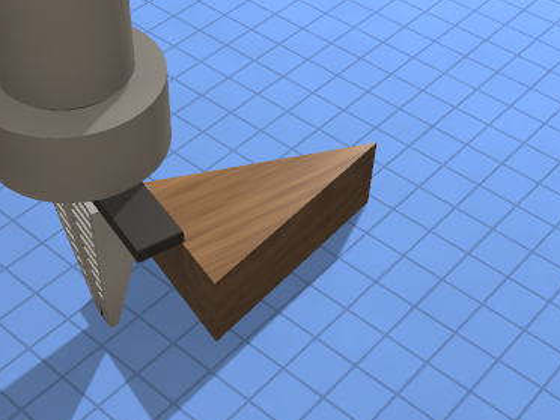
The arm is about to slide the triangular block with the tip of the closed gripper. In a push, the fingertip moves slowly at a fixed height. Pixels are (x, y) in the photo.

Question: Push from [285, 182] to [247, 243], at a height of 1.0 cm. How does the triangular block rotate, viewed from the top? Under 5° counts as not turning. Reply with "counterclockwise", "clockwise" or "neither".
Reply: clockwise
